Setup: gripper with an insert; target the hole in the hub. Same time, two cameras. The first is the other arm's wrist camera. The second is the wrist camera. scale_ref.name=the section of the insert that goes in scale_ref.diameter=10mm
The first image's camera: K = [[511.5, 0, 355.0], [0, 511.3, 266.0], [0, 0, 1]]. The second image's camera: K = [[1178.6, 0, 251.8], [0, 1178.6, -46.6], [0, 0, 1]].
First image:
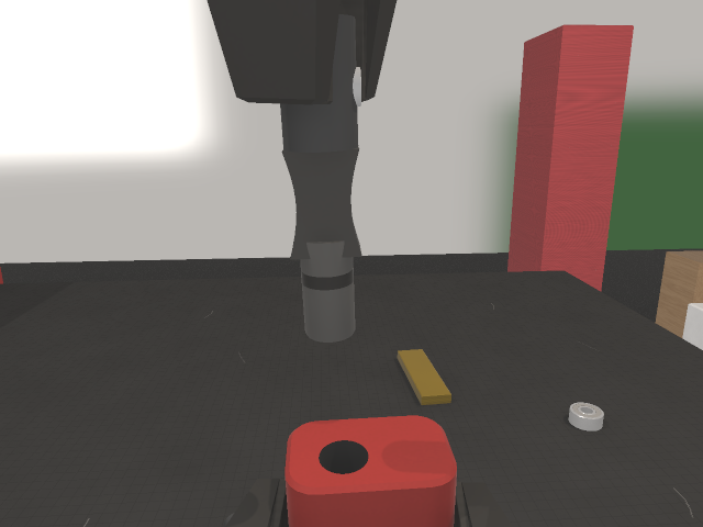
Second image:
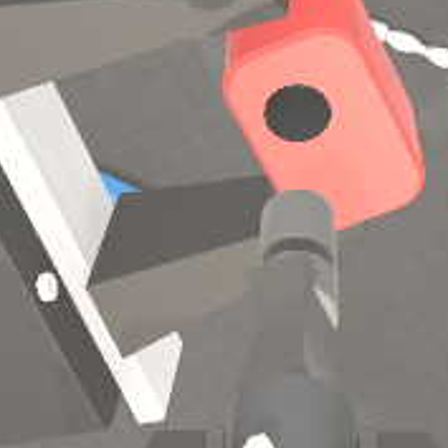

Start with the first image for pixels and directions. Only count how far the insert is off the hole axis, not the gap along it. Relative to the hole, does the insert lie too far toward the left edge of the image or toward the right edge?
It lies too far toward the left edge.

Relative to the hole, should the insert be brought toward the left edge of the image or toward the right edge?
It should be brought toward the right edge.

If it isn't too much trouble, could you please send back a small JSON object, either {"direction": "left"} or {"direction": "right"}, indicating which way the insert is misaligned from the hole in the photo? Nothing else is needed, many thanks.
{"direction": "left"}

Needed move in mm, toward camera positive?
0.7 mm

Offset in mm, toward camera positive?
-0.7 mm

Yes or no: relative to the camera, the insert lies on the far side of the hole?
Yes
